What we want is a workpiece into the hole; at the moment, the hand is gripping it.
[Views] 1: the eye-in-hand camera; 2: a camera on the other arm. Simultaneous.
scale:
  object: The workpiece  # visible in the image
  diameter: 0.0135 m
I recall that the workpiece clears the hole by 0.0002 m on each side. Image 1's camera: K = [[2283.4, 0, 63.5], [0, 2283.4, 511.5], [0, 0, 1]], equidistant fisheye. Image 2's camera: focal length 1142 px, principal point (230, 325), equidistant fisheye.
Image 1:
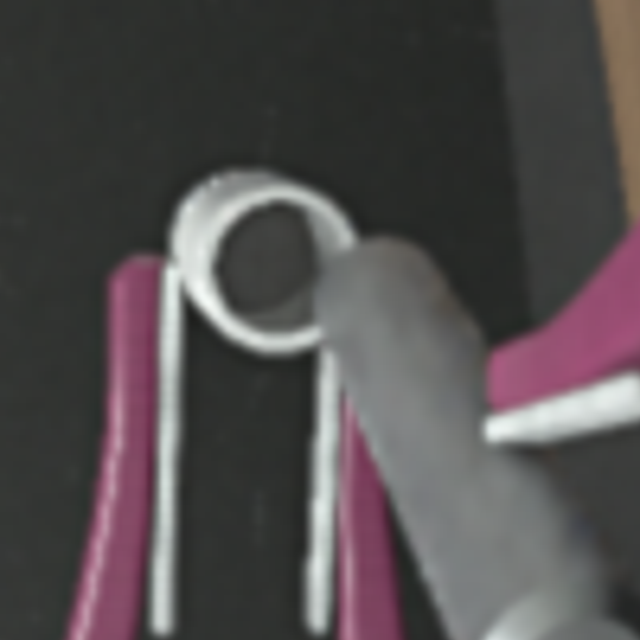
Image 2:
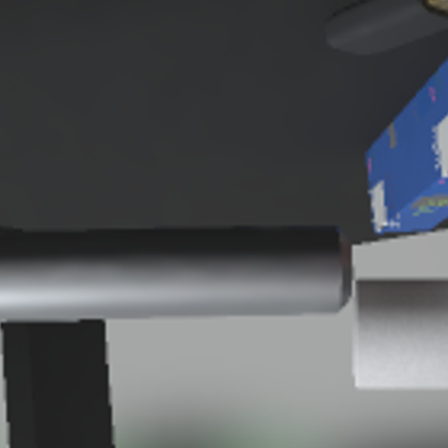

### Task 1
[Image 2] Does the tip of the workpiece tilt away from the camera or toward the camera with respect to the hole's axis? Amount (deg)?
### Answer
Away, 11°
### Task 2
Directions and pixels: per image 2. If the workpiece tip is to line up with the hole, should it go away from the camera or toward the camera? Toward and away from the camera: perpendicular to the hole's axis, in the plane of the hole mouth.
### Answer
Away
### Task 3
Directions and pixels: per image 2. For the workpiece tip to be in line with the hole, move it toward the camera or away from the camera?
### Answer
Away
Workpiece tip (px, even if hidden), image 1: (376, 297)
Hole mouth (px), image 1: (280, 267)
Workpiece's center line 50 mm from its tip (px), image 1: (472, 476)
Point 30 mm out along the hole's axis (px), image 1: (330, 301)
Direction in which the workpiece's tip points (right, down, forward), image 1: [-0.03, -0.38, 0.93]
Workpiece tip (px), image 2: (348, 269)
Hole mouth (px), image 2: (355, 333)
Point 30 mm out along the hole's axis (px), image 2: (165, 333)
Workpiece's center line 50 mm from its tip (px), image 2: (19, 276)
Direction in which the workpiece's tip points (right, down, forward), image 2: [1.00, -0.02, 0.04]
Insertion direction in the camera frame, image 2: [0.99, 0.00, -0.15]
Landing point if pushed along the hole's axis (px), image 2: (355, 269)
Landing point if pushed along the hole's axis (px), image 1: (374, 296)
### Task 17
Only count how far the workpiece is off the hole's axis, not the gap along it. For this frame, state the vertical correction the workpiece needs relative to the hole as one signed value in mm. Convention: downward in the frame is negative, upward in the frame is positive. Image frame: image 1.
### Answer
+2.9 mm
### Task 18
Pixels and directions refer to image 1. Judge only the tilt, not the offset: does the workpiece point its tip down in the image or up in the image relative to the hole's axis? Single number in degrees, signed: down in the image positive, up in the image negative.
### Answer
-11
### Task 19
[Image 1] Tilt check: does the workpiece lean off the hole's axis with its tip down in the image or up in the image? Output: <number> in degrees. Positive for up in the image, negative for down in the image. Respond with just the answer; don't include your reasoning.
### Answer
11
